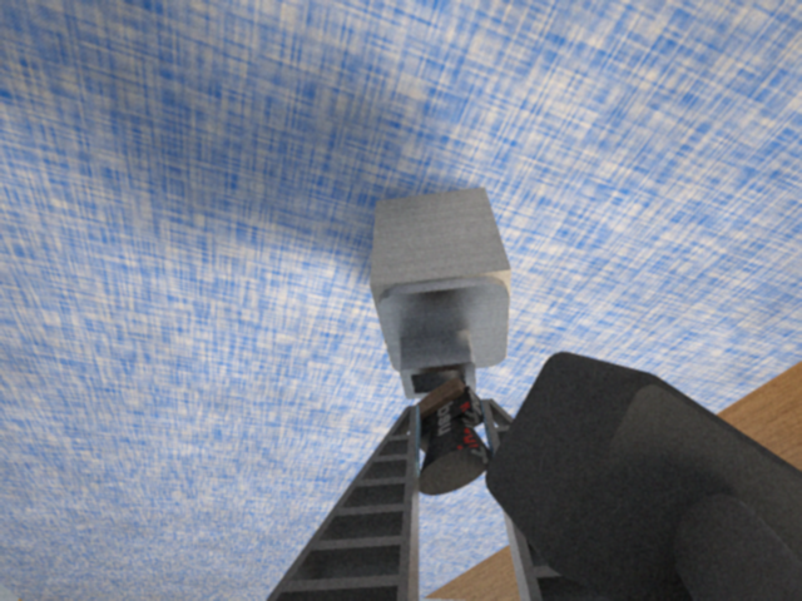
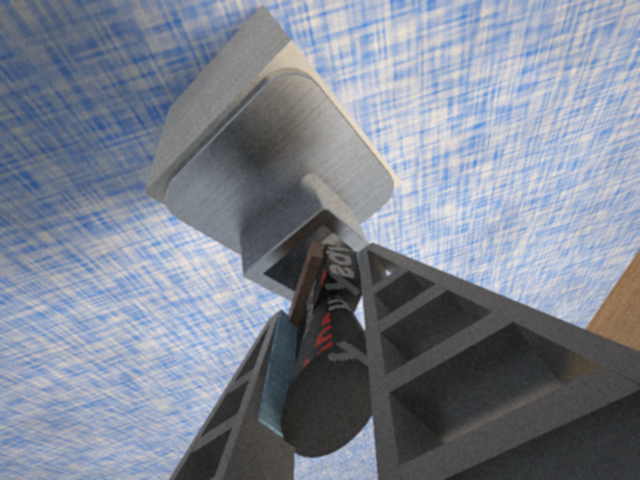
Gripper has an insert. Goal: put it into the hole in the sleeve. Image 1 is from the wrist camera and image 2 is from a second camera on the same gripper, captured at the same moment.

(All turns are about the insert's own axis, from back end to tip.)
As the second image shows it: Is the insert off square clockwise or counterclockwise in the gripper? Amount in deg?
32° counterclockwise
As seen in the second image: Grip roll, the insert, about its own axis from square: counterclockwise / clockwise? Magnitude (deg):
32° counterclockwise
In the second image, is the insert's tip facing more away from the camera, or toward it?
Away
